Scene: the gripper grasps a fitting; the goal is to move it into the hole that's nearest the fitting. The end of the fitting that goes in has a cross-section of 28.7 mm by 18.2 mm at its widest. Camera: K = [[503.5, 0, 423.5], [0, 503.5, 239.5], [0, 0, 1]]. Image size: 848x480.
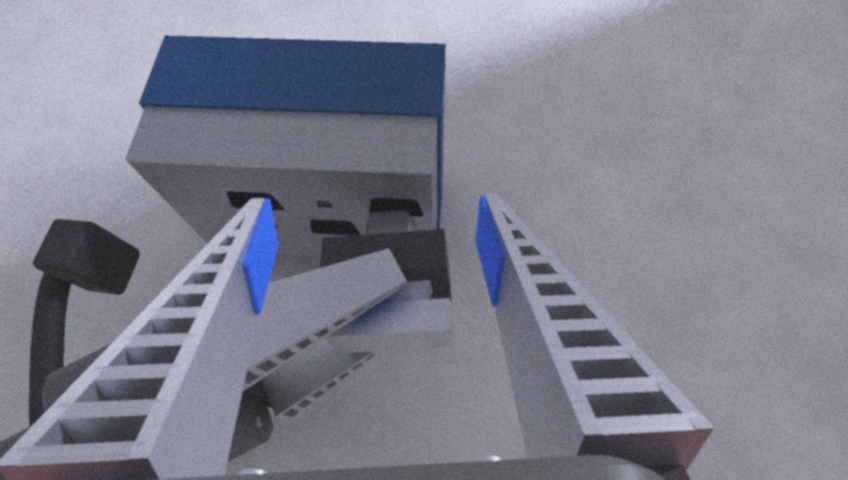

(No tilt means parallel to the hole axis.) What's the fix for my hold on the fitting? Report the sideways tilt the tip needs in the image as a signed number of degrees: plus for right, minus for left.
5.8°
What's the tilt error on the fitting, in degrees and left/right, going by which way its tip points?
5.8° left
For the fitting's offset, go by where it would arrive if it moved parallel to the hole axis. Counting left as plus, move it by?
-1.9 mm
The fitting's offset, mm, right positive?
-1.9 mm
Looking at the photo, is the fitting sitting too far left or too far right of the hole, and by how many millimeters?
Too far left, 1.9 mm
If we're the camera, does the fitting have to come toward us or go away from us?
toward us
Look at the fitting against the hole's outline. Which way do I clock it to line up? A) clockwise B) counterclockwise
A
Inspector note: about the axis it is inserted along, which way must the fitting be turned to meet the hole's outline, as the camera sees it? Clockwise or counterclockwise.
clockwise
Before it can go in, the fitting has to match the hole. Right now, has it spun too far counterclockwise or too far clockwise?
counterclockwise
